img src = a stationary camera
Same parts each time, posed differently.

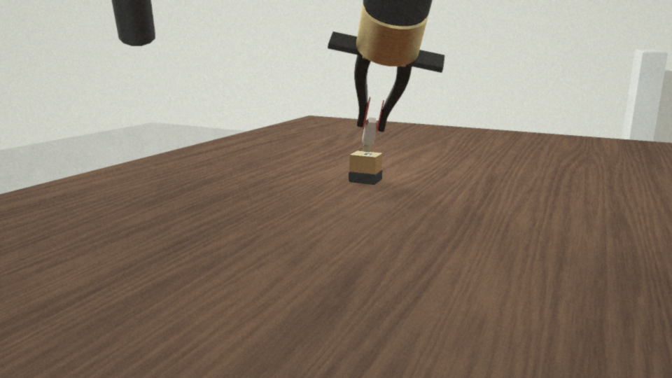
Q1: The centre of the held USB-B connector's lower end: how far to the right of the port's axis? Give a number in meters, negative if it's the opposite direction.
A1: -0.002

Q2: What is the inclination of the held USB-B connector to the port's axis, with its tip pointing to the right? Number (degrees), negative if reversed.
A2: -8

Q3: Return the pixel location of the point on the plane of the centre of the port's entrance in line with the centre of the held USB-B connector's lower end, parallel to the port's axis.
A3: (365,154)

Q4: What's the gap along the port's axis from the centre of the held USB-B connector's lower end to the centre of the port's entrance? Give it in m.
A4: 0.005 m

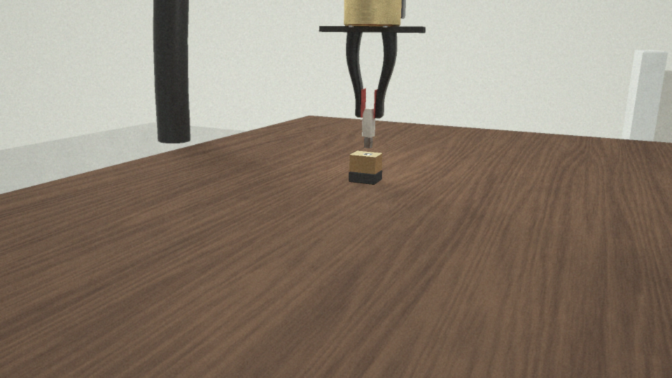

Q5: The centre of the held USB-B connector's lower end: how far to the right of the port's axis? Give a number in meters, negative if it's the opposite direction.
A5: 0.000

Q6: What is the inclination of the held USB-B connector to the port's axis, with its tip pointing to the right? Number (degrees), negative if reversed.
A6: 0

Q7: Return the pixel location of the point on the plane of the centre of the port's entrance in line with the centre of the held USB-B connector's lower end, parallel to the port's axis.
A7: (367,154)

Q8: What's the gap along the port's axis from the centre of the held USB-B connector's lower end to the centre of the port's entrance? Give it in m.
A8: 0.007 m

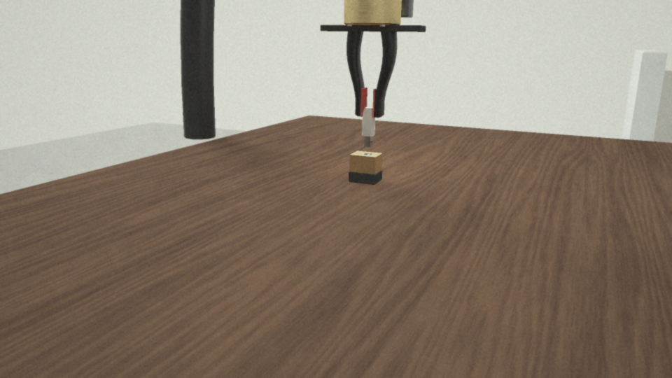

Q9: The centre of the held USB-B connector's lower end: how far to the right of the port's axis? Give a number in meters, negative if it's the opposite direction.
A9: 0.000

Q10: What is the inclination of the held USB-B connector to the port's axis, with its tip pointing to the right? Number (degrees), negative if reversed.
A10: 0

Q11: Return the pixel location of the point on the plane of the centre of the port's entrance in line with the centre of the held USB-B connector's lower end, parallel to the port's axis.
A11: (367,154)

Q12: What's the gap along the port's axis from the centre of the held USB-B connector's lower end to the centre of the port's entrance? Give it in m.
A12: 0.008 m

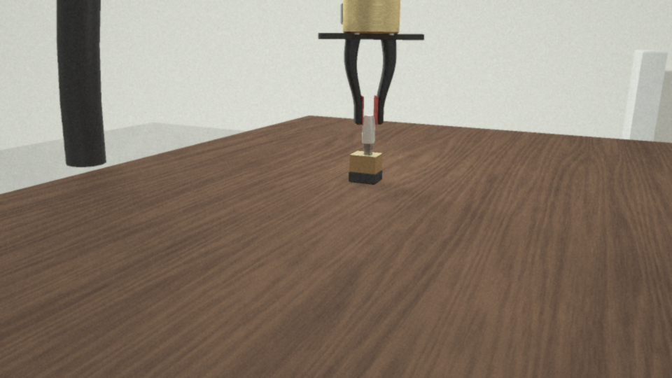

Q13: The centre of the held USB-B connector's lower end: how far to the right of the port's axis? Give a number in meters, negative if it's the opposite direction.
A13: 0.000

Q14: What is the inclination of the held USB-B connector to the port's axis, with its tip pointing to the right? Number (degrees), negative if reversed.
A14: 0

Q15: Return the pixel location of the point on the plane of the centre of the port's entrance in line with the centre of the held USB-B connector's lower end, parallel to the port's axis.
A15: (367,154)

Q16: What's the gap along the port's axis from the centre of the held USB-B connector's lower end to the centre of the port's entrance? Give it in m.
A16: 0.000 m

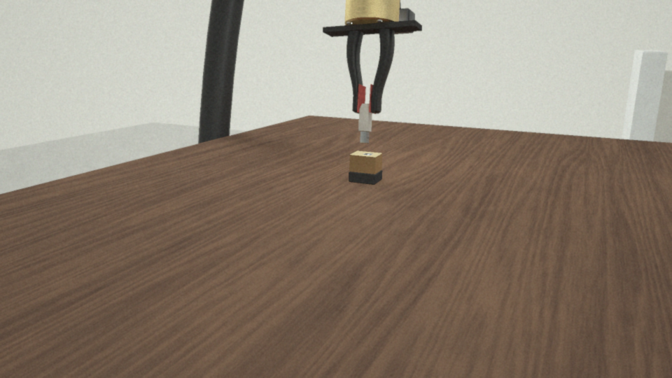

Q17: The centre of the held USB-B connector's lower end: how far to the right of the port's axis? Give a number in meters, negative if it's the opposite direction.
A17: -0.004

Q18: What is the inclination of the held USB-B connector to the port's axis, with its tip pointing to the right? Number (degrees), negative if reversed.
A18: -2

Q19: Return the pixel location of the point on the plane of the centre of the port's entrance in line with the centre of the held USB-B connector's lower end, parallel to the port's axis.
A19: (363,153)

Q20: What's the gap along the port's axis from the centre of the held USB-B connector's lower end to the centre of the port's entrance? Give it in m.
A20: 0.012 m

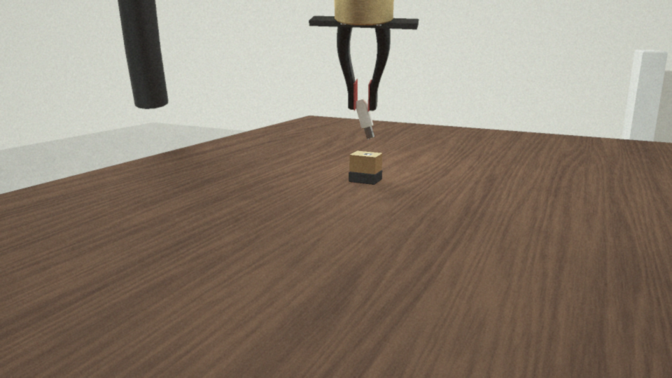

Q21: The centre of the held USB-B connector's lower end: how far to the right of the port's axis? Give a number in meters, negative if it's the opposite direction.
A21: 0.002

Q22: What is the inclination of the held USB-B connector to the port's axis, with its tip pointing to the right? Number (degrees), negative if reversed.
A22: 17

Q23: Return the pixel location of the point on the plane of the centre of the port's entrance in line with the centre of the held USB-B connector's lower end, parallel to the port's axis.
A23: (370,154)

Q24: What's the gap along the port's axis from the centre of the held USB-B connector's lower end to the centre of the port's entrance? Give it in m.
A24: 0.017 m

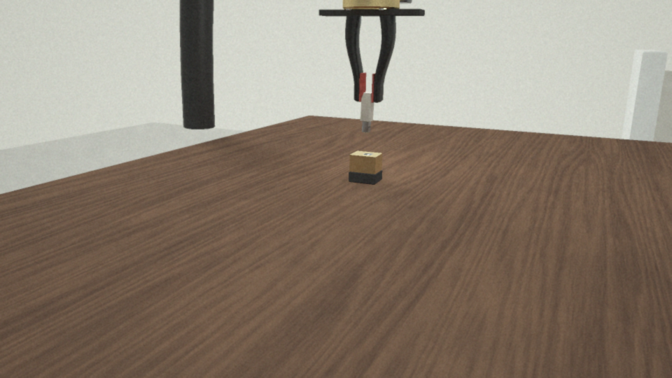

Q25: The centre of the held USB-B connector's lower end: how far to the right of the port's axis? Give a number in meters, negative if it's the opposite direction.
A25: -0.003

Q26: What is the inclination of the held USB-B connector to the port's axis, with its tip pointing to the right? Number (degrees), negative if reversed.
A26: -2

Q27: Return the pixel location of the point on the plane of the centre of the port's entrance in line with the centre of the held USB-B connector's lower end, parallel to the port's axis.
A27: (365,153)

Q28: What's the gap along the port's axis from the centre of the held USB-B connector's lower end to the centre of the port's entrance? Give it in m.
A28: 0.023 m

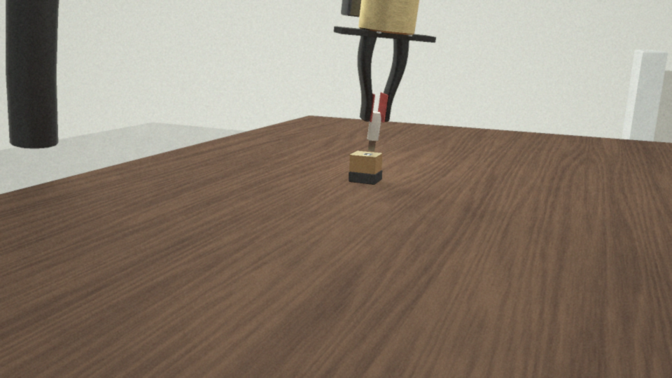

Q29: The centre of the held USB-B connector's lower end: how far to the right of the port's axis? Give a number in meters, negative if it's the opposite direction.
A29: 0.003

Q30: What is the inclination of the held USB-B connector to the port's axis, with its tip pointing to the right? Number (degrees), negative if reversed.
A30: -6

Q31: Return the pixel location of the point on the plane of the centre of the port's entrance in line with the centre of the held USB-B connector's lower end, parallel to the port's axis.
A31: (371,152)

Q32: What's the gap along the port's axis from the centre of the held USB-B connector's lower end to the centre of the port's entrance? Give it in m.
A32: 0.003 m
